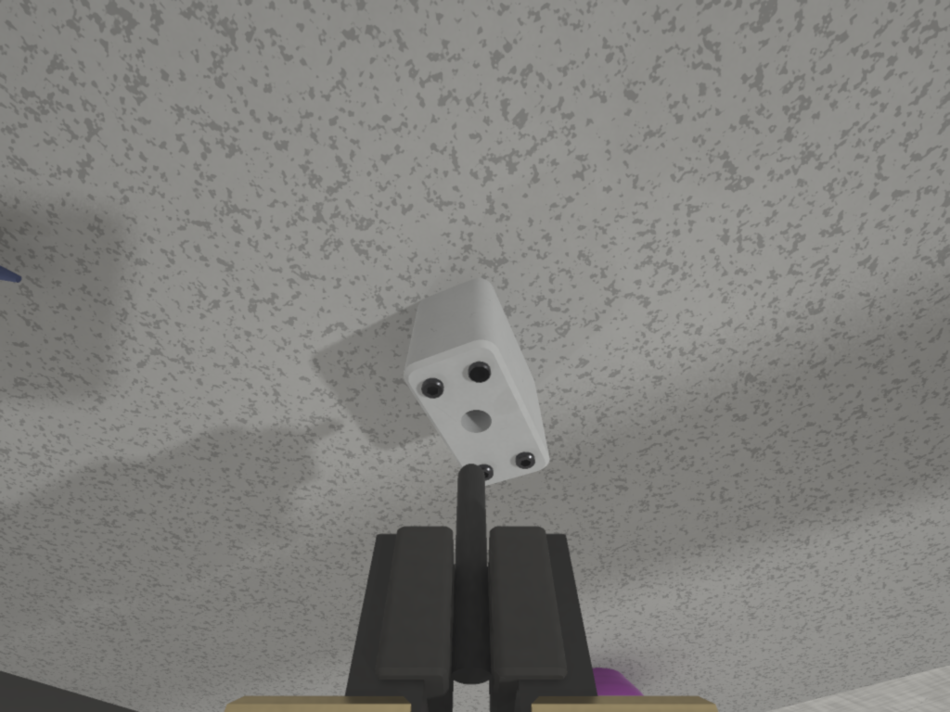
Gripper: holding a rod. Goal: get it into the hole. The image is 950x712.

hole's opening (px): [476, 421]
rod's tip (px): [471, 467]
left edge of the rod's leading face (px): [465, 467]
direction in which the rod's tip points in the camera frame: [0.00, -0.56, 0.83]
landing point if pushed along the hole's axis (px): [471, 437]
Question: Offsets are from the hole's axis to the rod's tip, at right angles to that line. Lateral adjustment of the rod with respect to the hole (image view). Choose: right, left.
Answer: Right
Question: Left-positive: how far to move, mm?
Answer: -1 mm
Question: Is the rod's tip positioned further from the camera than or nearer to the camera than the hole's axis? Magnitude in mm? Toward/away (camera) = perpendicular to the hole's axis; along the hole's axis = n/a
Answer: further, 4 mm
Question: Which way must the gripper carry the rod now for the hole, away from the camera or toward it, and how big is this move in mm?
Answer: Toward the camera, 4 mm.
